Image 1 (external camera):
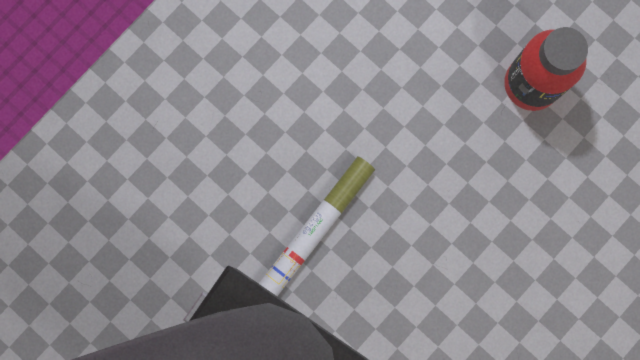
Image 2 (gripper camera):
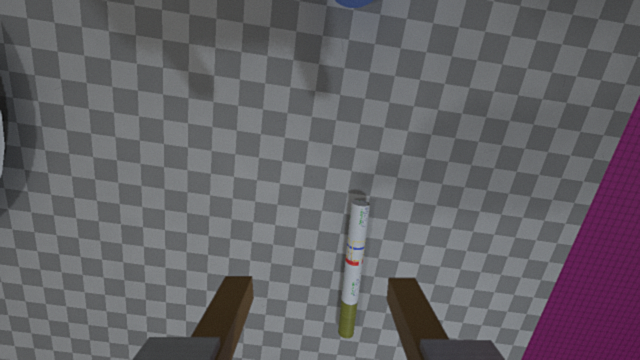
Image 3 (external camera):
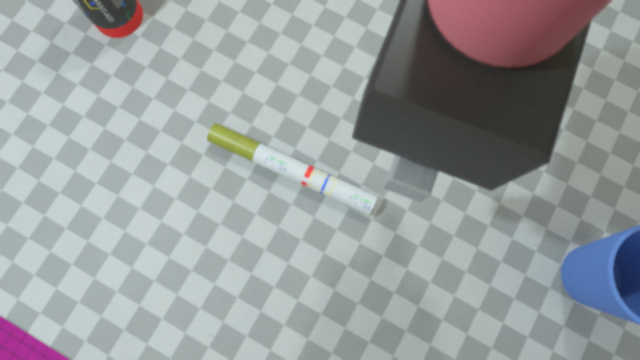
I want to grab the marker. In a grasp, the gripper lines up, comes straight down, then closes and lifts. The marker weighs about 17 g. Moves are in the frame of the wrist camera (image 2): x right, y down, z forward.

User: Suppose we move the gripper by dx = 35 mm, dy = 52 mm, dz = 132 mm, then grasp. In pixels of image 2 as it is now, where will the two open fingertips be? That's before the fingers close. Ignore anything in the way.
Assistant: (325, 283) and (388, 283)

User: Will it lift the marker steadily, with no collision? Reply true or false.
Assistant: true

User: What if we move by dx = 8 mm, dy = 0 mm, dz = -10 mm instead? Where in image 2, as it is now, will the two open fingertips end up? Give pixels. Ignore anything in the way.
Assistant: (267, 294) and (412, 296)

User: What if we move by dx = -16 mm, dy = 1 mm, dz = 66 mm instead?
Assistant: (255, 248) and (340, 249)

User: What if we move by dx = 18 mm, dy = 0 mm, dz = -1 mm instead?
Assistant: (293, 286) and (427, 287)

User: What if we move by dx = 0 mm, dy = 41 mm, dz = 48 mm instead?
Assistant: (272, 318) and (367, 319)

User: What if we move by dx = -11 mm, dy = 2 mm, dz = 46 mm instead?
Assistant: (254, 258) and (350, 259)

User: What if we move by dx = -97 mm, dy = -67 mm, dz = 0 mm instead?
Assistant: (42, 139) and (175, 140)

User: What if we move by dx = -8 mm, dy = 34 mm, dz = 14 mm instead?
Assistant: (245, 339) and (363, 340)

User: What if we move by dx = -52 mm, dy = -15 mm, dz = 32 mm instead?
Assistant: (179, 237) and (283, 238)
